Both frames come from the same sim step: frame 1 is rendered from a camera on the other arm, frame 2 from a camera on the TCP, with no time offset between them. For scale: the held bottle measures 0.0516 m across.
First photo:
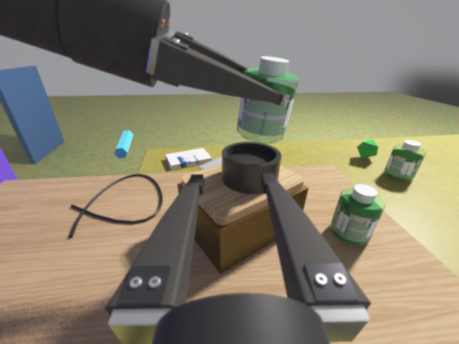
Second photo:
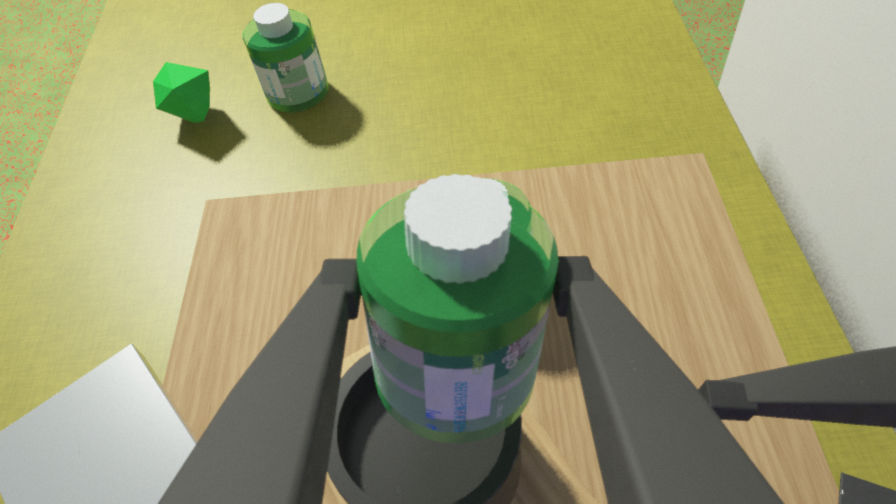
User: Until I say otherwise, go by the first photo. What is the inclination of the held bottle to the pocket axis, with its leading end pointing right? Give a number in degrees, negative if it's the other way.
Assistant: -6
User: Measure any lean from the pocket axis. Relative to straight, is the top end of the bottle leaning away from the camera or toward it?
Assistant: It leans 4 degrees toward the camera.
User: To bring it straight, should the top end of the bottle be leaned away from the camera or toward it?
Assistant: Lean it 4 degrees away from the camera.
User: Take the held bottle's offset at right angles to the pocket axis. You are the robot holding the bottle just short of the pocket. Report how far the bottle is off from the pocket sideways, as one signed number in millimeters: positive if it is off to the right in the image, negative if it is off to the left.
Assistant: +7.8 mm
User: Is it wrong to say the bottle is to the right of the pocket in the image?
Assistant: No
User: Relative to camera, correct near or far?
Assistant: Far
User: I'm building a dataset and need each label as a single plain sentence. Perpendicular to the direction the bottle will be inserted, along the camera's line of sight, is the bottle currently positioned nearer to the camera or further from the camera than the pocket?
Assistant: It is positioned nearer to the camera.
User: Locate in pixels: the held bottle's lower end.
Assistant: x=259, y=133
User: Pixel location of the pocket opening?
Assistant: x=251, y=152
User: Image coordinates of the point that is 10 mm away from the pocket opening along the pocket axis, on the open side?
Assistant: x=251, y=145
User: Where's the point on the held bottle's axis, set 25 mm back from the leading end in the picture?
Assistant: x=264, y=111
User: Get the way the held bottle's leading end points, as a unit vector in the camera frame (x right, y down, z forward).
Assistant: [-0.11, 0.82, 0.56]
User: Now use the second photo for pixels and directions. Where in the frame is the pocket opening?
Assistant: x=420, y=422
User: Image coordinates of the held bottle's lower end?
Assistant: x=455, y=371
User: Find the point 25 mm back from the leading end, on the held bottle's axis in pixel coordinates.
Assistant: x=455, y=326
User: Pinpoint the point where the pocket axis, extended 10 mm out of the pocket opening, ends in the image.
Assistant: x=417, y=411
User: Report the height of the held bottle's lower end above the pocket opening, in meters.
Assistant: 0.0297
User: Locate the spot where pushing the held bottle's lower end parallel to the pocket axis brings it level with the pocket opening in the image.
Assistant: x=461, y=408
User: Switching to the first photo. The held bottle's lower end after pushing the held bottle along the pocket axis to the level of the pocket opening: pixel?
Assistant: x=257, y=157
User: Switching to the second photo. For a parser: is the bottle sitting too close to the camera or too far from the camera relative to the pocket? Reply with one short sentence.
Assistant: It is too far from the camera.
